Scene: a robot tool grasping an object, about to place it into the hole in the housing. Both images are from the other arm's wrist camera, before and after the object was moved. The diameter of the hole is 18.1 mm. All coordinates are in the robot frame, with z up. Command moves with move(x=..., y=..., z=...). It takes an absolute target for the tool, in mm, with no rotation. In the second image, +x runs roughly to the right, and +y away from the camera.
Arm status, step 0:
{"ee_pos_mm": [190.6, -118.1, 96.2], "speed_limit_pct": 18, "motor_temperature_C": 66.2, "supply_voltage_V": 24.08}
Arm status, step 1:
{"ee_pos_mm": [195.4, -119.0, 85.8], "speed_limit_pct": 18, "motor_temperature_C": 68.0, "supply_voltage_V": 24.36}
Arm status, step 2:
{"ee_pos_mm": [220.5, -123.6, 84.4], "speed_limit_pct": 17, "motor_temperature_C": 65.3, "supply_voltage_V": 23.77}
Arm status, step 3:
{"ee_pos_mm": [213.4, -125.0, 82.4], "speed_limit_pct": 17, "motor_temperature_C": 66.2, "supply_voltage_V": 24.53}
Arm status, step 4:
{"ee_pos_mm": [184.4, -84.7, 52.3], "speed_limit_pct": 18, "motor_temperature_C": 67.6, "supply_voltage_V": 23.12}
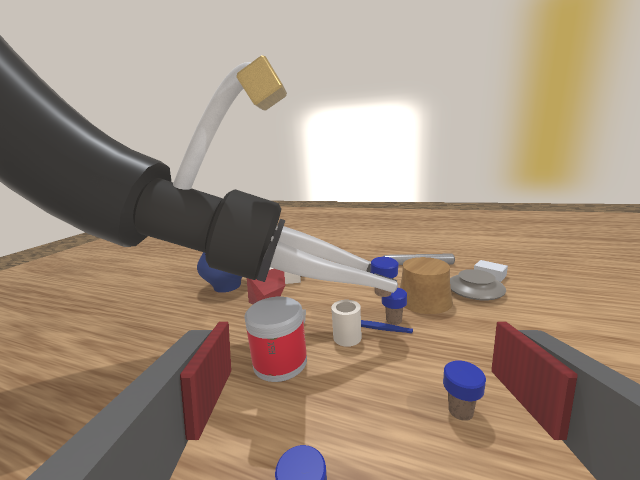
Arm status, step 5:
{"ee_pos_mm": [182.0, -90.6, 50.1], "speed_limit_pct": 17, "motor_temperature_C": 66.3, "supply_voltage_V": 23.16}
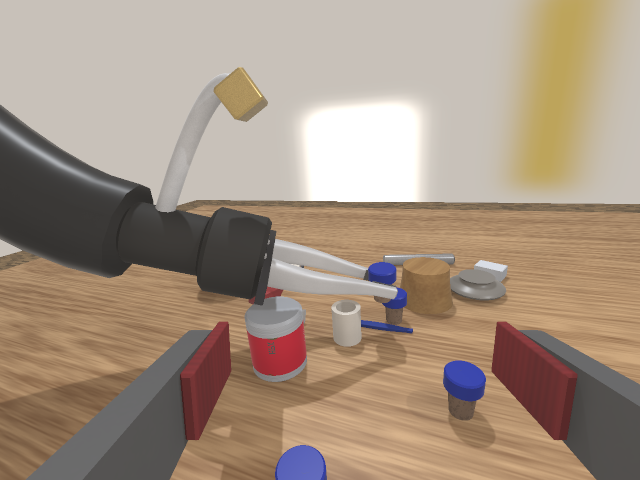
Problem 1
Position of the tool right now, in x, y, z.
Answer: [182.0, -90.6, 50.1]
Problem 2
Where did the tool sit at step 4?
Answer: [184.4, -84.7, 52.3]
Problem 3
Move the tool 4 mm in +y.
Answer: move(x=182.0, y=-86.6, z=50.1)
